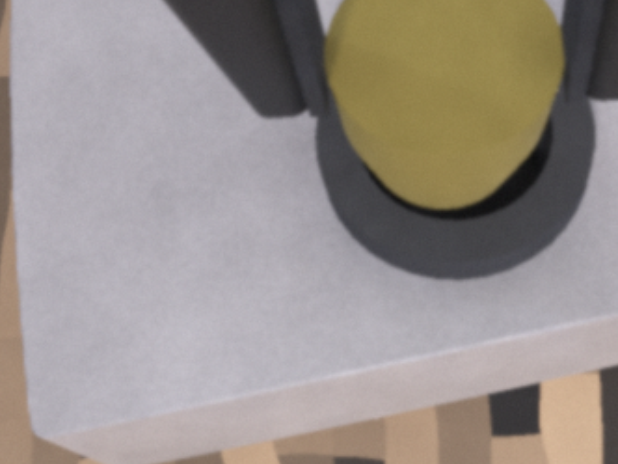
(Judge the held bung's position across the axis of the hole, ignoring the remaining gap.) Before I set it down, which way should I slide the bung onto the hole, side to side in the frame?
Right
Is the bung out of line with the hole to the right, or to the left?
left
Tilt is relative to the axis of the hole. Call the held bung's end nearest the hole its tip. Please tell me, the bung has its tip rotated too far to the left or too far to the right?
Too far to the left.
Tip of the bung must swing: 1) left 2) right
2
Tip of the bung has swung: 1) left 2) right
1
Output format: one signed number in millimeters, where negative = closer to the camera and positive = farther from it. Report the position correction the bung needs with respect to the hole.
2
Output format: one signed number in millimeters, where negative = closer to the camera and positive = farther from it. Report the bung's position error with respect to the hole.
-2
